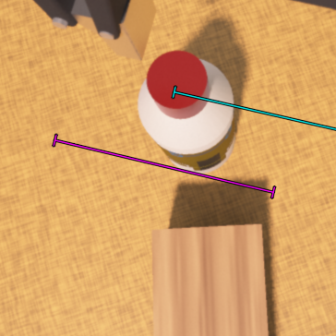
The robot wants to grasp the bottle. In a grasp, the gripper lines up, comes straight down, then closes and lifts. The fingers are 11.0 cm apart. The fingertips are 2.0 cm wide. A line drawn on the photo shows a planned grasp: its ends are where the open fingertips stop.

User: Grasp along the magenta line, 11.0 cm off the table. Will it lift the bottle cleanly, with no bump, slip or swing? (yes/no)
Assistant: no
